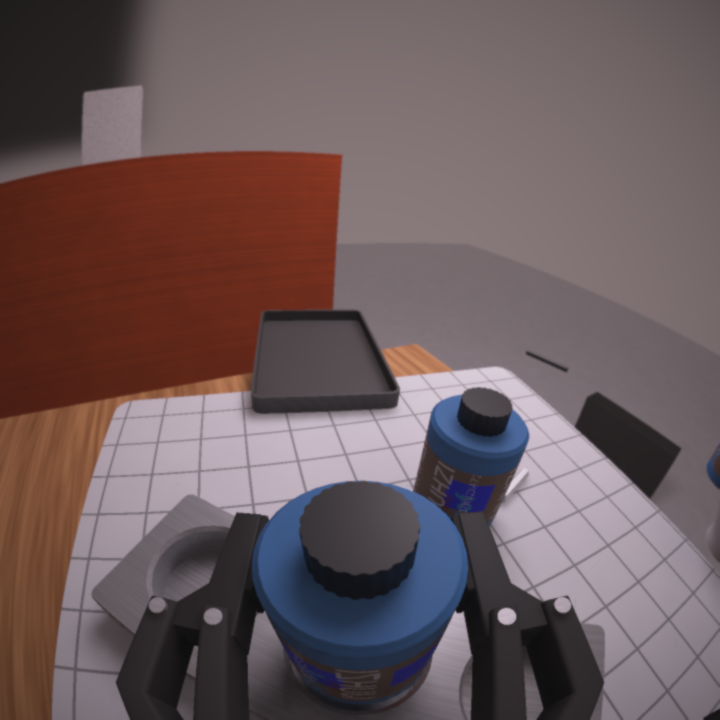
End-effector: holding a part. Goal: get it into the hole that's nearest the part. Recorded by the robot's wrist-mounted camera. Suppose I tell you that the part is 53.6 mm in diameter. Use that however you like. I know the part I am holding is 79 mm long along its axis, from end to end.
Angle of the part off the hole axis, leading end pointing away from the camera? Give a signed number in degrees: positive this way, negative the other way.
1
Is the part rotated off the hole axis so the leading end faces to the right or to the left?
right
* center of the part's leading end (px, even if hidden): [360, 641]
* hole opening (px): [358, 647]
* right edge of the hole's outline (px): [427, 658]
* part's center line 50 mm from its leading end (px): [359, 584]
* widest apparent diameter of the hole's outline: 139 px
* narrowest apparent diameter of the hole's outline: 119 px
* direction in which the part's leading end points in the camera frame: [0.00, 0.88, 0.47]
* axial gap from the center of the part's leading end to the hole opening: 8.2 mm
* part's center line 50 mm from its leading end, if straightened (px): [373, 584]
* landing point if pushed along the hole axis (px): [358, 647]
